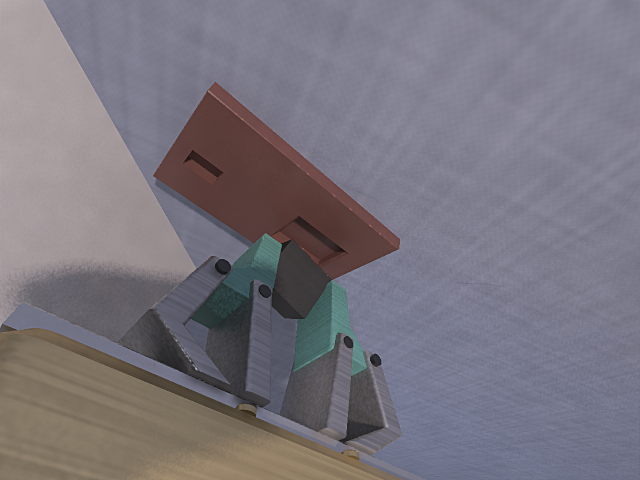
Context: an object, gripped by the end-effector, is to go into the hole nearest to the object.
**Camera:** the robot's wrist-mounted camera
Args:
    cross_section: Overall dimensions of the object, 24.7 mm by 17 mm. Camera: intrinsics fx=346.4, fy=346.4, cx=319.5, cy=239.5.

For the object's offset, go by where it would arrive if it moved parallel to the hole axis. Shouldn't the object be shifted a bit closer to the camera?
Yes
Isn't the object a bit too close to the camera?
No
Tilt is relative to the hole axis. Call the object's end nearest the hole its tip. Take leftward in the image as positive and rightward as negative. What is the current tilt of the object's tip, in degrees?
-18°
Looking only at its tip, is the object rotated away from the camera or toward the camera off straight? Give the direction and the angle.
Toward the camera, 8°
